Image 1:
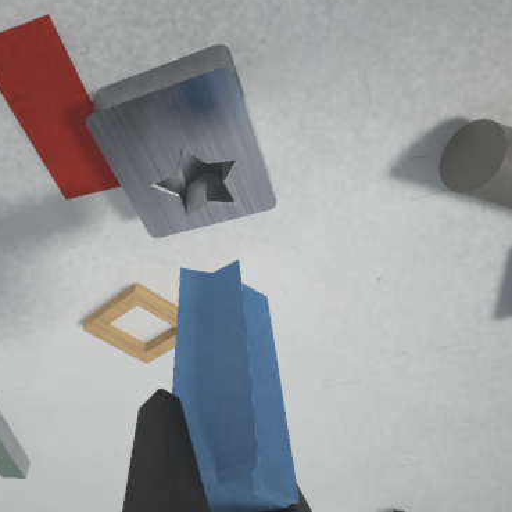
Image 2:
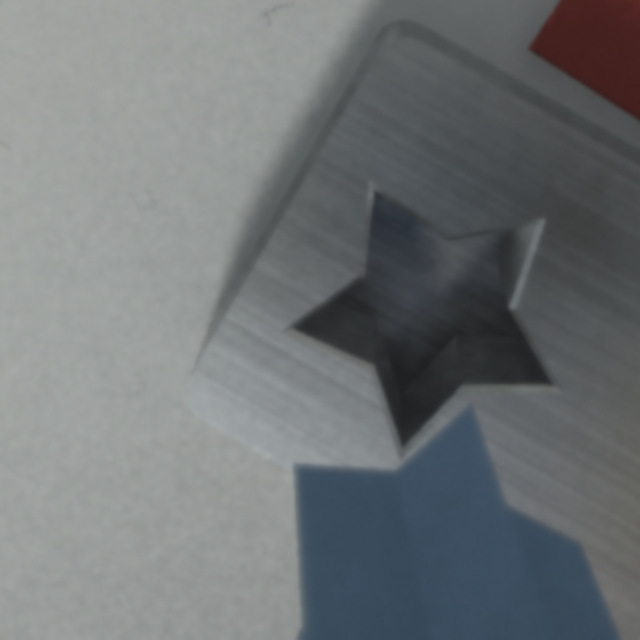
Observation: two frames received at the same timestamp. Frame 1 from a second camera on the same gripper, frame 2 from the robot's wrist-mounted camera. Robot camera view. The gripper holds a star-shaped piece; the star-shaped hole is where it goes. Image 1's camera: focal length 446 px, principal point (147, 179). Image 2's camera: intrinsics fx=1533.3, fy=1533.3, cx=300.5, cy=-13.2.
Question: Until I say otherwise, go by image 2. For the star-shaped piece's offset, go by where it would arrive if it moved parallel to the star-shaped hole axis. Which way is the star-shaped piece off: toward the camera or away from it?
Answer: Away from the camera, 3 mm.
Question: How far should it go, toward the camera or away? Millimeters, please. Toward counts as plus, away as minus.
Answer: +3 mm
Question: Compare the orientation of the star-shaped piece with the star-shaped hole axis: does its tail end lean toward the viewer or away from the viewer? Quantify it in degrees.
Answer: 3 deg away
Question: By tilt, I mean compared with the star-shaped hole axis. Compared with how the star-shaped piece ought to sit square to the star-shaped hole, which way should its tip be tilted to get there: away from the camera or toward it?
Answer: Away from the camera
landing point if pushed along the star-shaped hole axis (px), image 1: (211, 181)
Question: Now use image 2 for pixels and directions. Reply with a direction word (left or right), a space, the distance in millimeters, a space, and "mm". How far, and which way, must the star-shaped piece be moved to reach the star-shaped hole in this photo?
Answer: right 2 mm
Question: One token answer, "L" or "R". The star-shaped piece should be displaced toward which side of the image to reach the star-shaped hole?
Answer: R
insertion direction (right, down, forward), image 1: [0.08, -0.60, 0.79]
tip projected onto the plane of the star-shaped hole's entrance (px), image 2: (410, 351)
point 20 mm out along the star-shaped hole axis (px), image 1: (199, 226)
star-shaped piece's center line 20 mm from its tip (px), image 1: (220, 358)
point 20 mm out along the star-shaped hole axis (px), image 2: (438, 384)
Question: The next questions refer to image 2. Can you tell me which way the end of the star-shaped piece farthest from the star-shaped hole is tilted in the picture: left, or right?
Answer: Right
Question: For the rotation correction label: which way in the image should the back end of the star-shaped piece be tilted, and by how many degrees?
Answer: Left, 4°
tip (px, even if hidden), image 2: (421, 540)
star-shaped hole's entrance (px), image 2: (431, 317)
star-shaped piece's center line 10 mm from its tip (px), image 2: (436, 611)
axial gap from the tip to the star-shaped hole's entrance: 44 mm
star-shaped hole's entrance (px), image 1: (198, 184)
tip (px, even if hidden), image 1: (218, 288)
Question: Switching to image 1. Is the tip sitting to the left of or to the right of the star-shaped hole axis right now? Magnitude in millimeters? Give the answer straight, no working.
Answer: 4 mm right
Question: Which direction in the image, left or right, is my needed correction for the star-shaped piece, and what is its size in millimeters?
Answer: Left, 4 mm
